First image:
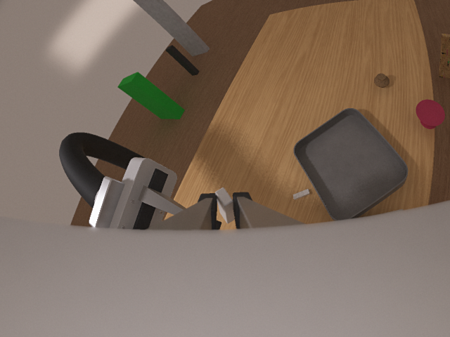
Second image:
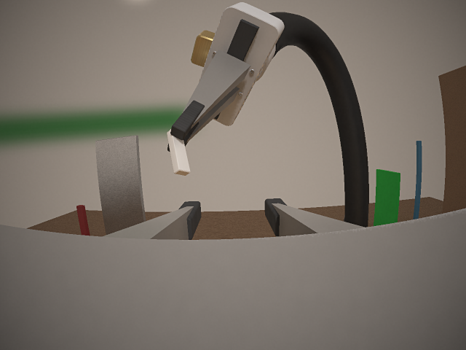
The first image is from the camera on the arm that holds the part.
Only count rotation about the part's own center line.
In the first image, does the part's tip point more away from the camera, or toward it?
away
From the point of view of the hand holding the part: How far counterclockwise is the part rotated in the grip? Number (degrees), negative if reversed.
30
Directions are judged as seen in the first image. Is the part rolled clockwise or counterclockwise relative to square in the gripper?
counterclockwise
